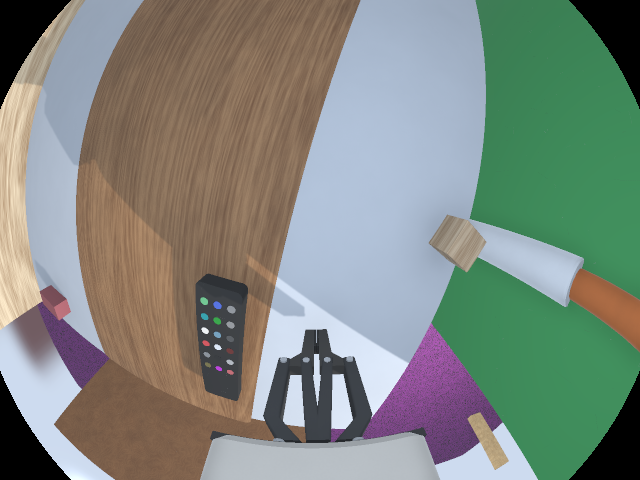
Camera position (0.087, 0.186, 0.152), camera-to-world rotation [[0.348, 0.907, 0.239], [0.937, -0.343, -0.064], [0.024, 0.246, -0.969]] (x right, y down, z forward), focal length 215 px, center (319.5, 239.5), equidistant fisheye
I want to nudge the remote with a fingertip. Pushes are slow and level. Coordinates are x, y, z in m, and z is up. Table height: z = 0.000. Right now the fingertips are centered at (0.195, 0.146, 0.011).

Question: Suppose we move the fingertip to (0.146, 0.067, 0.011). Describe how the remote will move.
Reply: It slides, and turns counterclockwise by about 25° (seen from above).
